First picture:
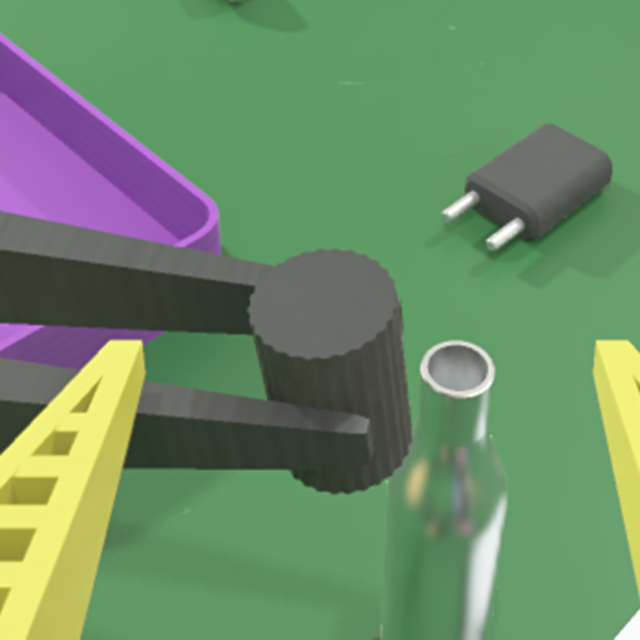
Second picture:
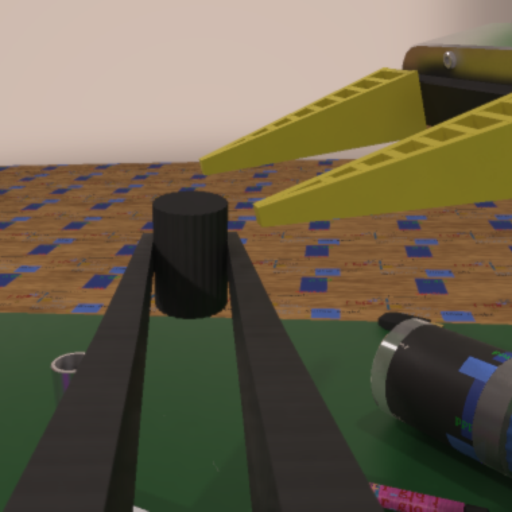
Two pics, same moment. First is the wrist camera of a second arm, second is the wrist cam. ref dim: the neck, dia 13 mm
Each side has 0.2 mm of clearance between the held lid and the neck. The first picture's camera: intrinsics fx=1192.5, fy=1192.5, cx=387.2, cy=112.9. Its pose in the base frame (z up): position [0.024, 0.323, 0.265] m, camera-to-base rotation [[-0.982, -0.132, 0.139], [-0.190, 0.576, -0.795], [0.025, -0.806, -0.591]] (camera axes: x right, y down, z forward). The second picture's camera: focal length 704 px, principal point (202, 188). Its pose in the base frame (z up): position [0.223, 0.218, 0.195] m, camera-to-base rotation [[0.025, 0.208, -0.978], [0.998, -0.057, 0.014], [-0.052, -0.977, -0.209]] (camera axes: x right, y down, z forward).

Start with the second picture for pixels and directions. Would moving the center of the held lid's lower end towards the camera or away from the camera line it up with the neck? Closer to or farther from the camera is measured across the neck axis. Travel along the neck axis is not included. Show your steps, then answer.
The second picture: lower end at (191, 302), neck at (73, 361)
The first picture: lower end at (345, 436), neck at (457, 367)
Let g be the gap along the axis, d the offset away from the second picture's camera, and s the offset to the right in the second picture
s ≈ 33.3 mm
In the second picture it looks 11.0 mm out along the axis: 0.91 g + 0.42 d - 0.04 s = 11.0
In the first picture it looks -15.0 mm across the axis (right is positive): 1.0 d + 0.03 s = -15.0
Solving: g = 20.9 mm, d = -16.0 mm
=> away
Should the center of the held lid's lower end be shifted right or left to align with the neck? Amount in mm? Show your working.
Lower end at (191, 302), neck at (73, 361)
Gap along the axis ≈ 20.8 mm
Pushed straight on, it lands at (195, 374)
Its miss has a component of 120.4 px right
Scale that way ≈ 3.62 px/mm
Offset = 120.4 / 3.62 = 33.3 mm
=> left, 33.3 mm
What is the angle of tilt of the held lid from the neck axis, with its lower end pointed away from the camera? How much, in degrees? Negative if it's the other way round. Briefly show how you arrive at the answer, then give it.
If it were straight, the held lid would be seen about 69° from end-on
It's seen about 63° from end-on
Its back end leans 69 - 63 = 6° towards the camera, so its lower end points away from the camera
=> 6
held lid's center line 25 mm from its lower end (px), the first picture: (325, 316)
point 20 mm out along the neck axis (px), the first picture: (465, 284)
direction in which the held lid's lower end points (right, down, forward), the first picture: [0.08, 0.79, 0.61]
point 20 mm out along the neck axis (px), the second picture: (67, 296)
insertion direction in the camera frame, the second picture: [0.05, 0.98, 0.21]
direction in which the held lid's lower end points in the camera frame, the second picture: [0.00, 0.95, 0.31]
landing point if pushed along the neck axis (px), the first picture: (345, 524)
